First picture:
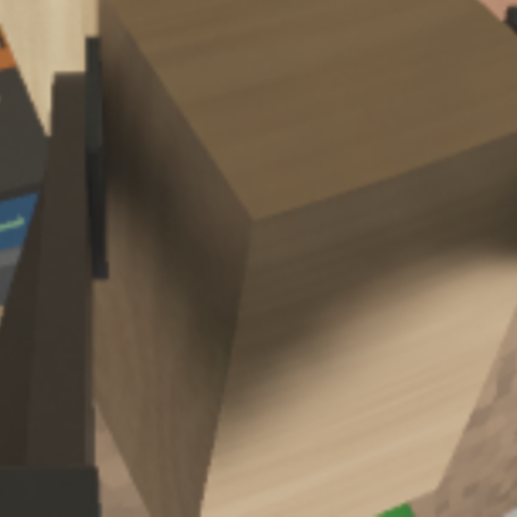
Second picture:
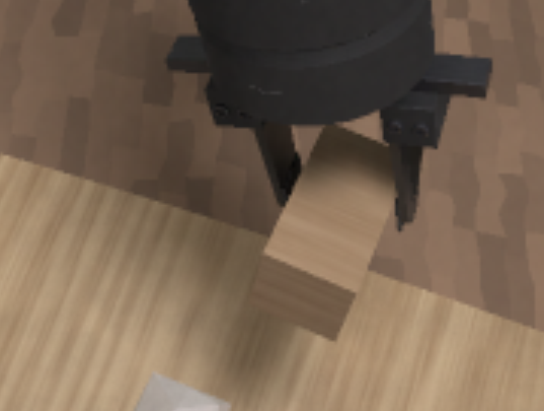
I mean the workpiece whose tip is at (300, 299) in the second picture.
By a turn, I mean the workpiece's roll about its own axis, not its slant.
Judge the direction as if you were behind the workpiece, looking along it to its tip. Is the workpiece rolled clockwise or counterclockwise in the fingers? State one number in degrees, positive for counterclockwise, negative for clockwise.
20
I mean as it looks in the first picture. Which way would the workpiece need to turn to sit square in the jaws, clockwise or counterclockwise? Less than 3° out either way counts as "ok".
Clockwise
